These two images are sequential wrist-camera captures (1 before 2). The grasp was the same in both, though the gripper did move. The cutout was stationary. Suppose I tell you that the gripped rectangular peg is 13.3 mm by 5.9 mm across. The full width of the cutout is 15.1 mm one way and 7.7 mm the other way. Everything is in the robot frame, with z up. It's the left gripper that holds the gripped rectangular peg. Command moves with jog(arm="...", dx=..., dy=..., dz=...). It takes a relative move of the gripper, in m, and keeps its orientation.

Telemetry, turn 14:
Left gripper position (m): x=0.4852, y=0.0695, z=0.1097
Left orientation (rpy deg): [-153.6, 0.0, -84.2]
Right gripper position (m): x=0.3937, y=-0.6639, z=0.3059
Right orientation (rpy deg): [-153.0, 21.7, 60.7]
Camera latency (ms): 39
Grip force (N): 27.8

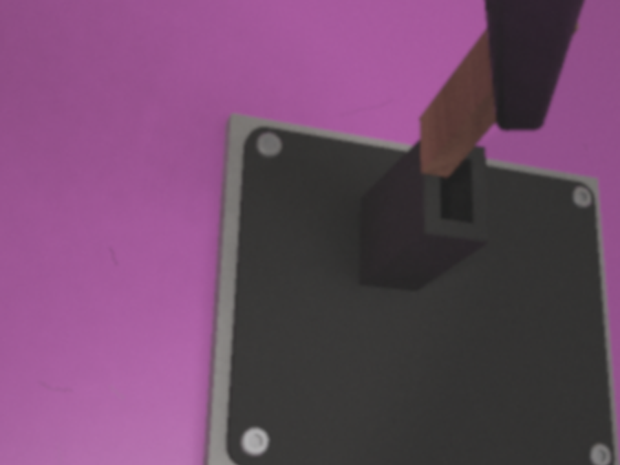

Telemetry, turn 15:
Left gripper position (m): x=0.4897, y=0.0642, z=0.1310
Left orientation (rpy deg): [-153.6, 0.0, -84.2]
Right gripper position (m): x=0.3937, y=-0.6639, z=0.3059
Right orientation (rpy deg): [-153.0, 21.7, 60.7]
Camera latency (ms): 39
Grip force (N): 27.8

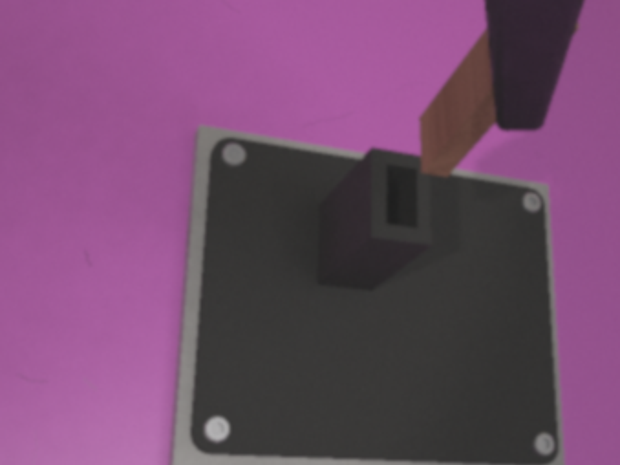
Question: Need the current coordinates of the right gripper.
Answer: x=0.3937, y=-0.6639, z=0.3059

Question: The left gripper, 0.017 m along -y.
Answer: jog(arm="left", dx=0.0000, dy=-0.0170, dz=0.0000)

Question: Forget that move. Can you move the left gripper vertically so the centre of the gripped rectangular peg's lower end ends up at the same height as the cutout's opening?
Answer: jog(arm="left", dx=0.0000, dy=0.0000, dz=-0.0278)
